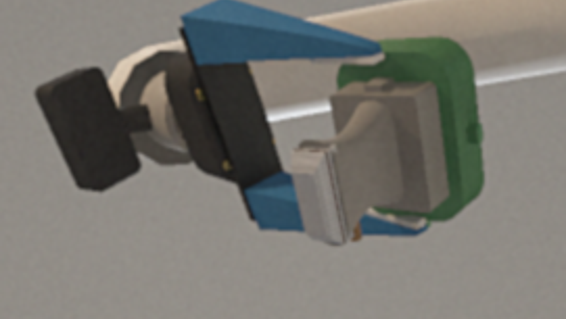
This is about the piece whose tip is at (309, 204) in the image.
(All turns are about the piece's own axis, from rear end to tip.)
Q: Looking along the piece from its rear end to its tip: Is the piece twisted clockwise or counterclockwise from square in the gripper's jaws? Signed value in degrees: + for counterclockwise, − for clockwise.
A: 6

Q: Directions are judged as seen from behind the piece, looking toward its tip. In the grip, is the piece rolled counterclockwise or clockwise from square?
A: counterclockwise

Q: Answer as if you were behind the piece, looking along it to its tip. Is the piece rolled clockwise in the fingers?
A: no
